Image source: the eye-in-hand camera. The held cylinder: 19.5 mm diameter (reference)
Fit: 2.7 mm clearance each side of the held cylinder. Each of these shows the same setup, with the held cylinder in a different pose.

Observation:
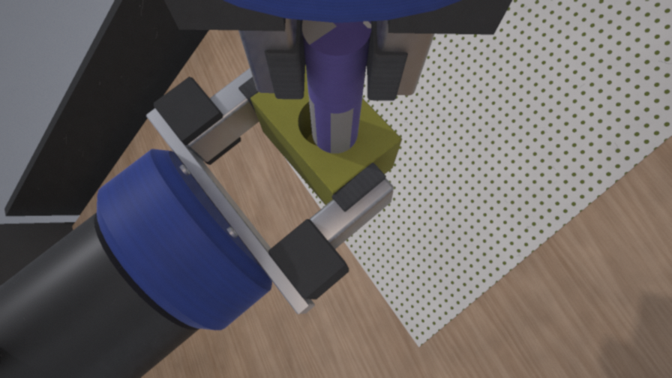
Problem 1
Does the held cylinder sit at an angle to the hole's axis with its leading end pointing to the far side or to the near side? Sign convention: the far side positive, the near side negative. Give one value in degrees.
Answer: 0
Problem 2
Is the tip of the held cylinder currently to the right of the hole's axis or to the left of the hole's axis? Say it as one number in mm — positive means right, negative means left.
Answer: +3.5
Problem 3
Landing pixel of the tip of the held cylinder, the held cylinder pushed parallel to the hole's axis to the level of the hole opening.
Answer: x=335, y=132
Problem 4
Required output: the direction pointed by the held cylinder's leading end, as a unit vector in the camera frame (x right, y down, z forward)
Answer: [-0.01, 0.32, 0.95]

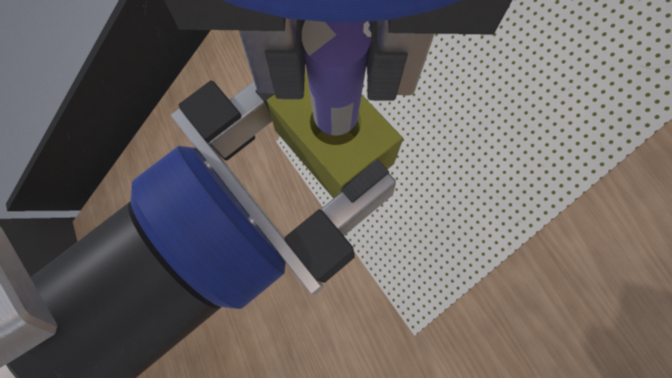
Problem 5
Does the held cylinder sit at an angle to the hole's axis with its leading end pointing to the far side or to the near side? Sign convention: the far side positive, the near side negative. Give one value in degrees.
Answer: +10
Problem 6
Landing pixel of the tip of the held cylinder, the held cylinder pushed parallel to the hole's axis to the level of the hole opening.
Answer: x=335, y=133
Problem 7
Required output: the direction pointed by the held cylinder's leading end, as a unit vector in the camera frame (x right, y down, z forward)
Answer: [0.00, 0.16, 0.99]

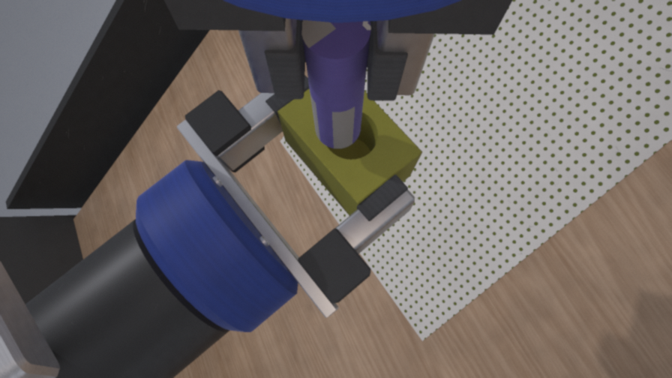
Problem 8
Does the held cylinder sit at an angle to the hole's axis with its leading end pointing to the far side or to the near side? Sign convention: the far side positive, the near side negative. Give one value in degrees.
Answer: +2
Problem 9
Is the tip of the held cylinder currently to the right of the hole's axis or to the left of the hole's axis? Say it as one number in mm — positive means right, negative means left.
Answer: -5.9
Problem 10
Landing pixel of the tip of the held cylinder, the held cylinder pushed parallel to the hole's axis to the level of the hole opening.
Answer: x=337, y=138
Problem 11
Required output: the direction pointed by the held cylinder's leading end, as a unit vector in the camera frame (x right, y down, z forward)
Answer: [0.01, 0.28, 0.96]

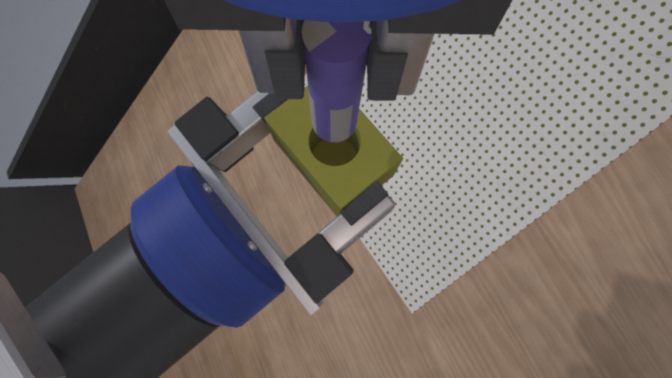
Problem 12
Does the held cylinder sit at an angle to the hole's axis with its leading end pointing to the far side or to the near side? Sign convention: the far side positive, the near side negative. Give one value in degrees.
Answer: 0
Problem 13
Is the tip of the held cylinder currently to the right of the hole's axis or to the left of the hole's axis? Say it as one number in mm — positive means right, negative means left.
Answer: -0.3
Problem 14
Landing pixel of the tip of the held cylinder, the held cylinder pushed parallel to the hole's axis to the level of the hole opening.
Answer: x=334, y=135
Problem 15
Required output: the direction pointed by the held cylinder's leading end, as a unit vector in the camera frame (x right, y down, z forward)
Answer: [-0.01, 0.22, 0.98]

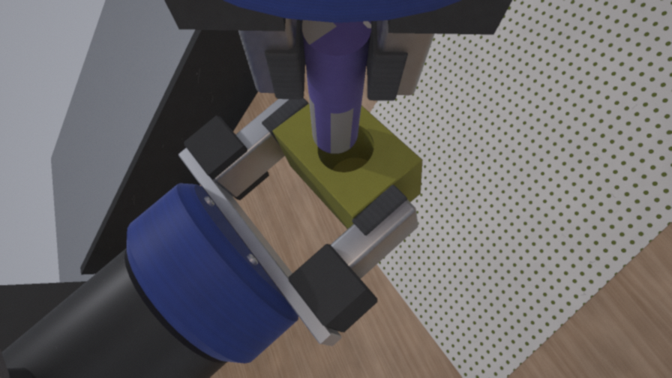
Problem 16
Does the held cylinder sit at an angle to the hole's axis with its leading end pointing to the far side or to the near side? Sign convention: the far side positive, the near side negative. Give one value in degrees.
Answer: +9
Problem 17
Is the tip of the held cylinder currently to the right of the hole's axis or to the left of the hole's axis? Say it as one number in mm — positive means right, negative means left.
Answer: -2.8
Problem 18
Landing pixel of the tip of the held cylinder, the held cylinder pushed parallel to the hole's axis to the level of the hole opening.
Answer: x=337, y=140
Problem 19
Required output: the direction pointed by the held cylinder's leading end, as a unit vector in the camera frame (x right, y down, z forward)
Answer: [-0.01, 0.32, 0.95]

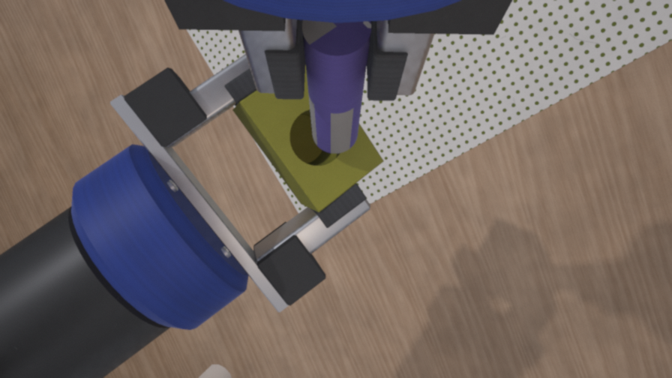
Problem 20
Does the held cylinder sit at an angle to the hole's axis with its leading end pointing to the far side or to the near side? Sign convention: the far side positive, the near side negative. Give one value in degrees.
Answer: +14
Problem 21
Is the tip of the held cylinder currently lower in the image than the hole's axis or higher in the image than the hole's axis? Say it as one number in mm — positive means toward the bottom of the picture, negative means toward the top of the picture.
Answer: -1.0
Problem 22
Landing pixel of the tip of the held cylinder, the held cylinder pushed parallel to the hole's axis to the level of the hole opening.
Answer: x=331, y=133
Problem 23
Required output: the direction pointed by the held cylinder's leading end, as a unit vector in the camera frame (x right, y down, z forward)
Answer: [-0.01, 0.32, 0.95]

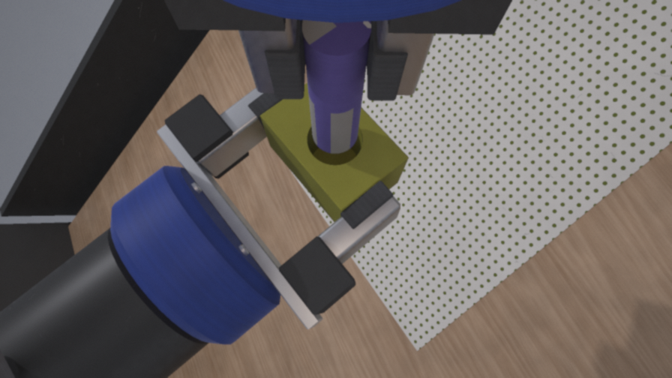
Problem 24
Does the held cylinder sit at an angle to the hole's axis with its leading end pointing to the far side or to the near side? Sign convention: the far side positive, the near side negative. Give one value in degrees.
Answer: 0
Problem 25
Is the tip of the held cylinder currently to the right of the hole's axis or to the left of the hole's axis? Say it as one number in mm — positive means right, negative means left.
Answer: 0.0
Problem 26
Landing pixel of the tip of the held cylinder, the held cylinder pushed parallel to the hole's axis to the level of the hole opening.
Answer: x=334, y=139
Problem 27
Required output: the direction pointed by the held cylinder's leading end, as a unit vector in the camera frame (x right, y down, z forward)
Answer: [-0.01, 0.32, 0.95]

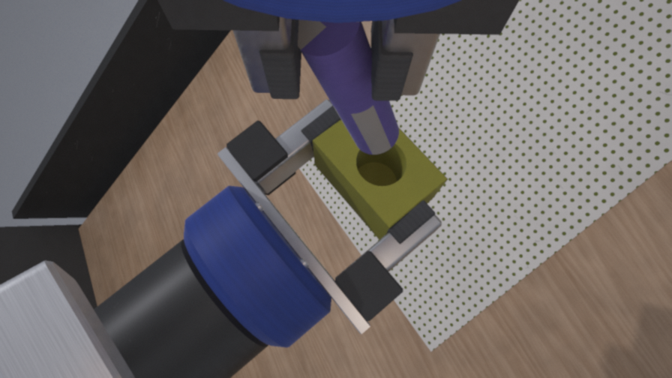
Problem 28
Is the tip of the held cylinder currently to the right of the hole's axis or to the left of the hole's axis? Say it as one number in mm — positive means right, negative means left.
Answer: -5.8
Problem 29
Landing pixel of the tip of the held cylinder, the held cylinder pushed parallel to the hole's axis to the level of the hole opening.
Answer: x=369, y=161
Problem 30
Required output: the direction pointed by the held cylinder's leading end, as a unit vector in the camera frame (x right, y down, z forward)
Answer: [0.29, 0.33, 0.90]
